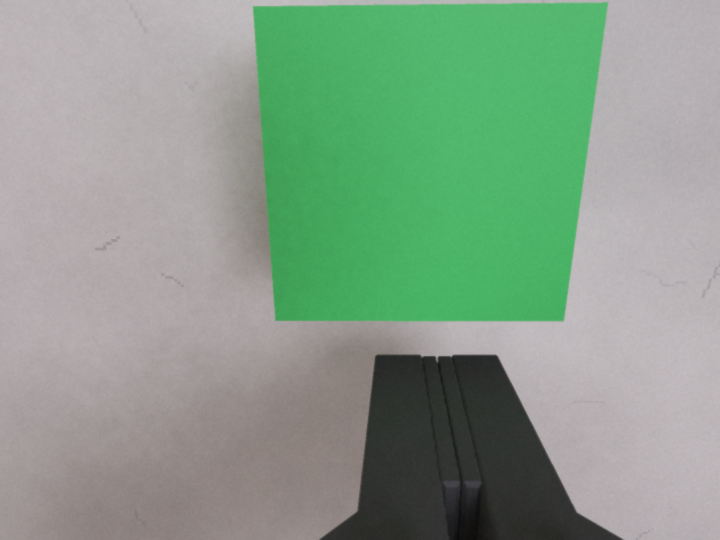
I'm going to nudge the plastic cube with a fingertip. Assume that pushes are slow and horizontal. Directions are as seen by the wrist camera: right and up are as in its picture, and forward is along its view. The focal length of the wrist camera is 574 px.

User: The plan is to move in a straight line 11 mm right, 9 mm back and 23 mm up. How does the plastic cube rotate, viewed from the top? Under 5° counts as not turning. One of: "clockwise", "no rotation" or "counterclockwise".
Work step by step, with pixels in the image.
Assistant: The push goes from (434, 403) to (514, 267).
In the image, it goes mostly up.
The center of mass is at (413, 150). Projected to the push's height, it's at (420, 170).
The push's line passes right of the center of mass.
Pushing up, right of the center of mass, turns it counterclockwise.
Answer: counterclockwise

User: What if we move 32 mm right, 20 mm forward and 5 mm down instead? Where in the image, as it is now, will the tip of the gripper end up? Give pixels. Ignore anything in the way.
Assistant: (580, 405)

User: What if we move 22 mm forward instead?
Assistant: (420, 378)
